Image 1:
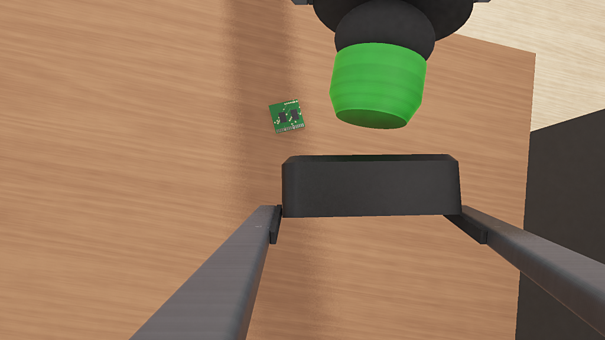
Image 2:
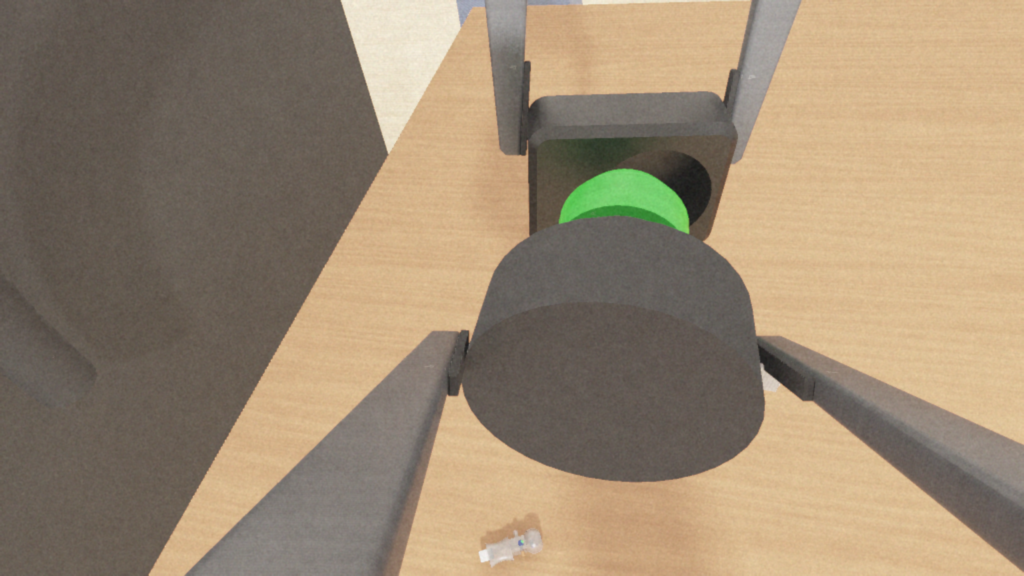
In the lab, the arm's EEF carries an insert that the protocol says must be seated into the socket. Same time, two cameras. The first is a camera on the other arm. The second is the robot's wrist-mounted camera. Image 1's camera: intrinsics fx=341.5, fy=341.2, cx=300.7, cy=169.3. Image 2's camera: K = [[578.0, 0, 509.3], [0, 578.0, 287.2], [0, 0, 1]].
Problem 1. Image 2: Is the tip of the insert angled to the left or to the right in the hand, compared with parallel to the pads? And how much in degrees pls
11° right
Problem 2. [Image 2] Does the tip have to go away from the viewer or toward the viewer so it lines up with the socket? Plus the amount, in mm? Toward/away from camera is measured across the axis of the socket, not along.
11 mm away
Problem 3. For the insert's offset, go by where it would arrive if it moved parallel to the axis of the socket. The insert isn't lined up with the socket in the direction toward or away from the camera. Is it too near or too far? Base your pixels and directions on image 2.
Too near
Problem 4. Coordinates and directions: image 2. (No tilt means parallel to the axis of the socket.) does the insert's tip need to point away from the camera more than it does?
no
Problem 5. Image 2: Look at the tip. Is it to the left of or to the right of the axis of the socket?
Left
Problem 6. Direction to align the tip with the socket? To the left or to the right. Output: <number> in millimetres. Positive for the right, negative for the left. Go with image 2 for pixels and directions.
+8
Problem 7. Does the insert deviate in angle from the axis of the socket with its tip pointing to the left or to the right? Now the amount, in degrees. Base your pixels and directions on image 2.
10° right
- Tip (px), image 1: [370, 119]
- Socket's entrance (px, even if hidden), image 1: [337, 163]
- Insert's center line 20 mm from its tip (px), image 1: [379, 63]
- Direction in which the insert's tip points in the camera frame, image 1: [-0.17, 0.98, -0.08]
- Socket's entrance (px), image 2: [652, 199]
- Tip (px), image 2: [624, 209]
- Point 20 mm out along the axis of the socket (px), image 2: [665, 247]
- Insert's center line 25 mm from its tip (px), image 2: [617, 275]
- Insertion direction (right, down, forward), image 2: [0.01, -0.73, 0.69]
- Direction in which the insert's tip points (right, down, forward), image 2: [0.20, -0.69, 0.70]
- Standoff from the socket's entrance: 14 mm
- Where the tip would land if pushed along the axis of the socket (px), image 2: [617, 177]
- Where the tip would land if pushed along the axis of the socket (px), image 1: [372, 160]
